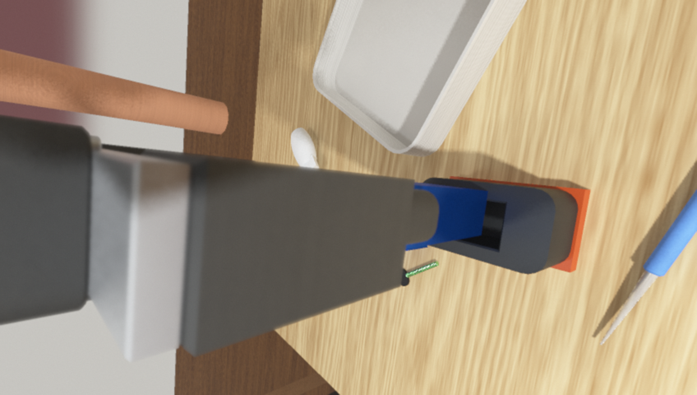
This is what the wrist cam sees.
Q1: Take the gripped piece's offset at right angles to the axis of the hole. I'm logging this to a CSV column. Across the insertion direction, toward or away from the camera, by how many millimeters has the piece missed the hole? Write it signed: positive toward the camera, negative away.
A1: -7.7

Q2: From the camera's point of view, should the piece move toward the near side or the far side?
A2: Toward the near side.

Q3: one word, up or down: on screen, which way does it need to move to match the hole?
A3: down

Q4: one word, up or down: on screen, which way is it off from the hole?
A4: up

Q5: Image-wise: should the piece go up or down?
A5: Down

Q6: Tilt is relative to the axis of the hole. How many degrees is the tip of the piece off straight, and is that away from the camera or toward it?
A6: 6.8°, away from the camera

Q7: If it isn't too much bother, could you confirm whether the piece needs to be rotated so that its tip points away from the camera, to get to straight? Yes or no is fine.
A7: No
